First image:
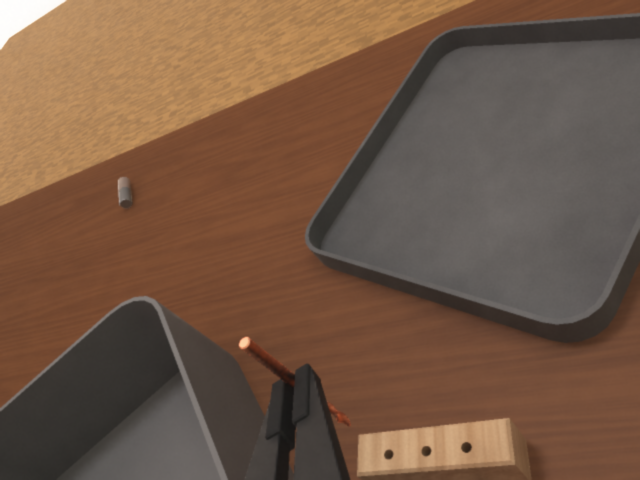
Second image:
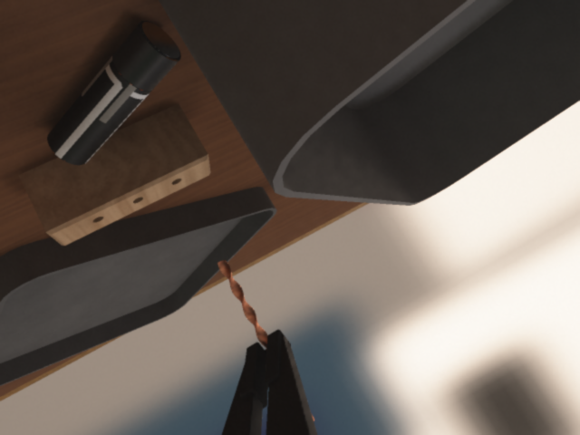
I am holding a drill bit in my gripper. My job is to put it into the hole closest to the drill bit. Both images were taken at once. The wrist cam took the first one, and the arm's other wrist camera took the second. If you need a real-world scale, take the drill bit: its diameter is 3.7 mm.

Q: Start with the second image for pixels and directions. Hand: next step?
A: It's lined up and straight, so push it straight in.
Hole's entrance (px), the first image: (388, 454)
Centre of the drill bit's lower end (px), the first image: (347, 423)
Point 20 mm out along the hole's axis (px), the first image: (366, 437)
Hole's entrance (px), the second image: (176, 181)
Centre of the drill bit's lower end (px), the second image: (221, 261)
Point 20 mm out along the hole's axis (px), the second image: (201, 226)
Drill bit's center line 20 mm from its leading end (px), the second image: (248, 310)
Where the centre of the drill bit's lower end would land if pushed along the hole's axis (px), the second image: (176, 181)
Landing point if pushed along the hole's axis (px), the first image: (388, 454)
